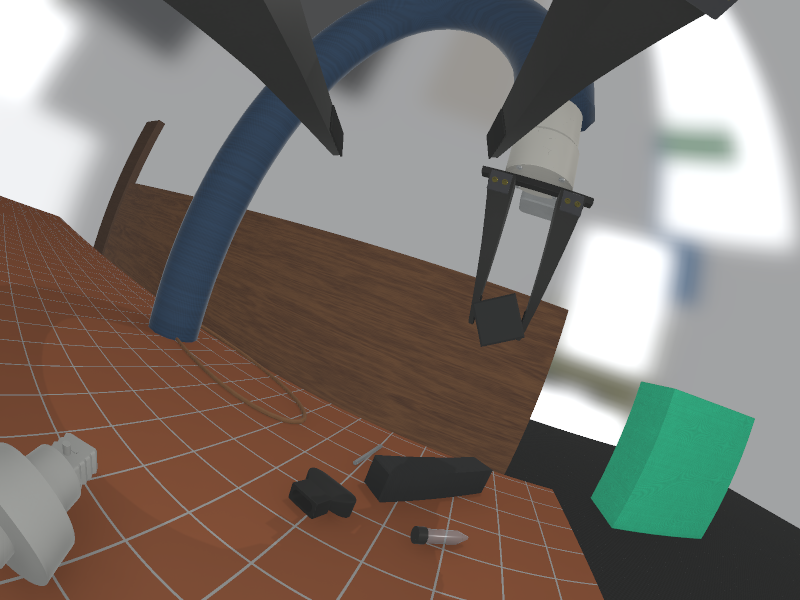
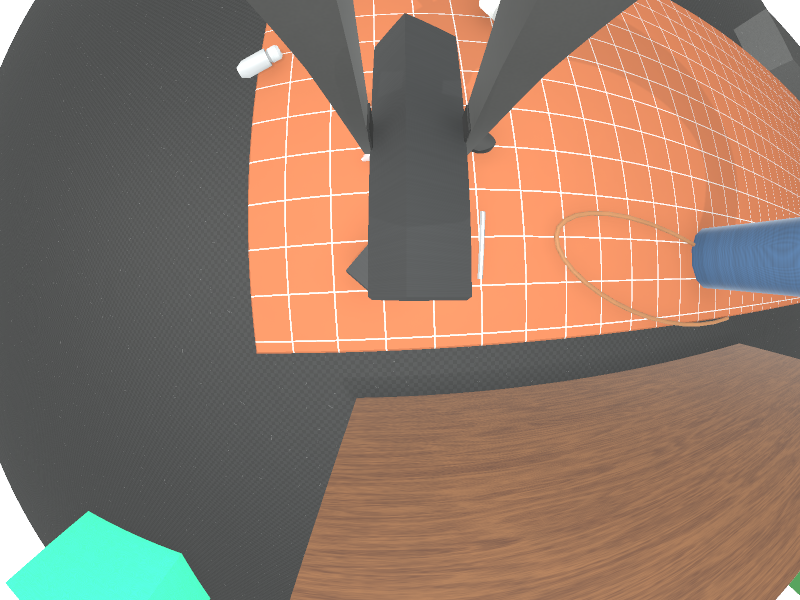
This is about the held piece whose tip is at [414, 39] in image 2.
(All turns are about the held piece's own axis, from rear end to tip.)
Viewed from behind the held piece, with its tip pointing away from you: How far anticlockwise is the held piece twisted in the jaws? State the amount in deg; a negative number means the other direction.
-31
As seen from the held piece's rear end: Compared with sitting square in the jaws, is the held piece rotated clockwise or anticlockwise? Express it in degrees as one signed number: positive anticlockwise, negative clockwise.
-31
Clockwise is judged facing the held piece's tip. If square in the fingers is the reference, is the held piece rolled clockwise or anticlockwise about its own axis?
anticlockwise
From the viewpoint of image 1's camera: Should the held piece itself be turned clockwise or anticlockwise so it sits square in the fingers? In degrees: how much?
31 deg clockwise
